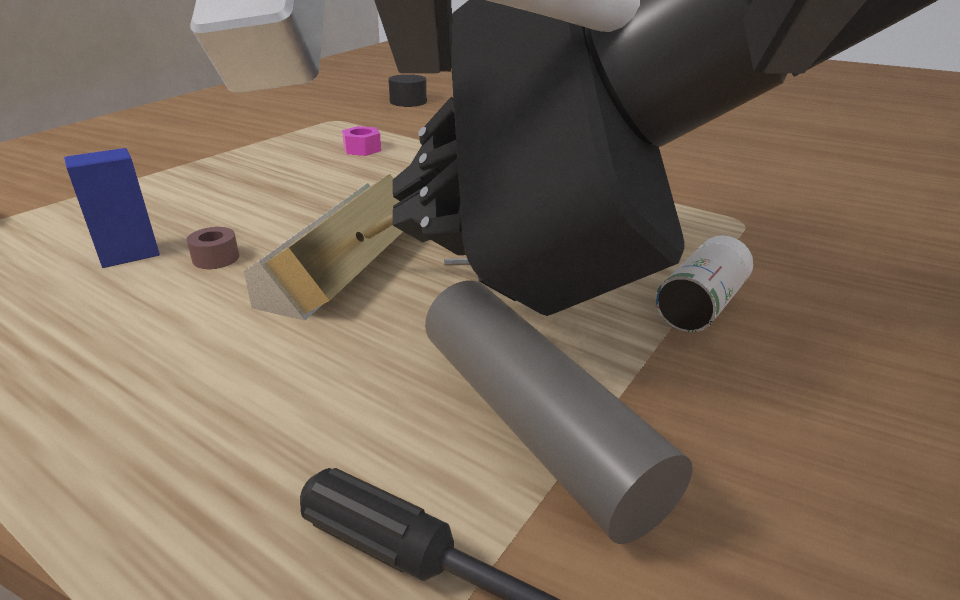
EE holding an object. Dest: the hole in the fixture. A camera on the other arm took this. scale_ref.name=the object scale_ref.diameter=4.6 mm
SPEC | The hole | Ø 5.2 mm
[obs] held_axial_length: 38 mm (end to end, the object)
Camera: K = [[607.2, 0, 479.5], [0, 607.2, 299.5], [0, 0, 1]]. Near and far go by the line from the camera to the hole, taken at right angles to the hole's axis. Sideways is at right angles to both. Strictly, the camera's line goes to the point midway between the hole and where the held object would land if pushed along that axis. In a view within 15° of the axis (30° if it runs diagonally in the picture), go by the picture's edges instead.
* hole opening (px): (360, 236)
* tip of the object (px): (365, 235)
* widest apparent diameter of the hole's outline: 11 px
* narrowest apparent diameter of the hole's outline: 7 px
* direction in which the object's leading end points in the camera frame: [-0.77, 0.35, 0.53]
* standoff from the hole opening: 1.2 mm
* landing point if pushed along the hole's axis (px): (363, 236)

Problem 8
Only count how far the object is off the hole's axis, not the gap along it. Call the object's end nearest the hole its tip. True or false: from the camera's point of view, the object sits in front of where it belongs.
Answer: False

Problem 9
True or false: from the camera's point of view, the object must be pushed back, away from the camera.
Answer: False

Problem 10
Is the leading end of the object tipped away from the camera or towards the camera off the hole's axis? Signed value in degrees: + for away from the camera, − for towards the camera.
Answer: 0

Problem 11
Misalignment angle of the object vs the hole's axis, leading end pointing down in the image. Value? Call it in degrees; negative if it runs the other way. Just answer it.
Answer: 0
